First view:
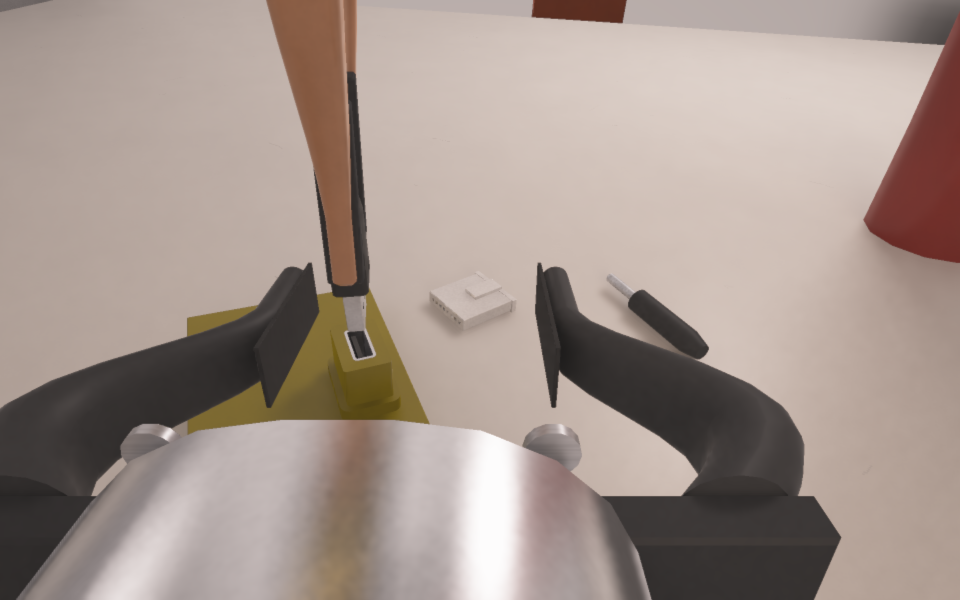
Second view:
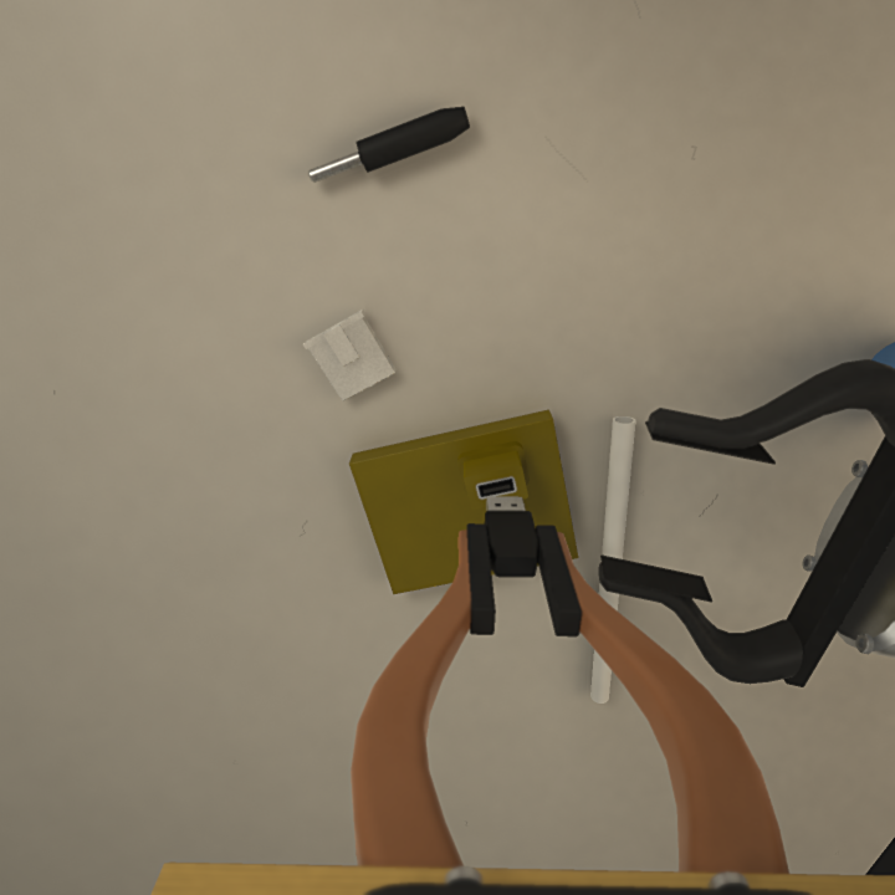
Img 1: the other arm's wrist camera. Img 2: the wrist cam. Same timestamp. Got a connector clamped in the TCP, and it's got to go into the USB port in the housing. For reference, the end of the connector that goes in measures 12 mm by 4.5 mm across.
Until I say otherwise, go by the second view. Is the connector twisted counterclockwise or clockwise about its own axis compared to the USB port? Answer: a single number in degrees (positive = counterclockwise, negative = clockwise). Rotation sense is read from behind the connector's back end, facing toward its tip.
-15
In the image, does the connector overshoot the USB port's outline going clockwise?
Yes.
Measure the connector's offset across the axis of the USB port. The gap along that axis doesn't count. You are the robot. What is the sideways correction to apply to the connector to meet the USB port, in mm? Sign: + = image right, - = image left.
-1.8 mm
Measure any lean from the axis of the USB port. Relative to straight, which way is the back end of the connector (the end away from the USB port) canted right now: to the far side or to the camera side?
Far side
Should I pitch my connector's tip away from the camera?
Yes.
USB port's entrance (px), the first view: (359, 343)
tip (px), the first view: (357, 317)
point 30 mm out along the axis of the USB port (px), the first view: (351, 252)
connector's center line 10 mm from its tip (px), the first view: (353, 287)
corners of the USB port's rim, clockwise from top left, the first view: (346, 332), (363, 328), (373, 355), (356, 359)
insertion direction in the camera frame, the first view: [-0.05, 0.81, 0.58]
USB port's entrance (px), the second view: (496, 488)
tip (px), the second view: (503, 502)
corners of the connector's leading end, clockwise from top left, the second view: (486, 496), (522, 496), (521, 508), (485, 507)
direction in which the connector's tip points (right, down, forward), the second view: [-0.01, -0.43, 0.90]
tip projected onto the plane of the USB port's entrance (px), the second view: (501, 487)
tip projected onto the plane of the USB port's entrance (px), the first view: (360, 347)
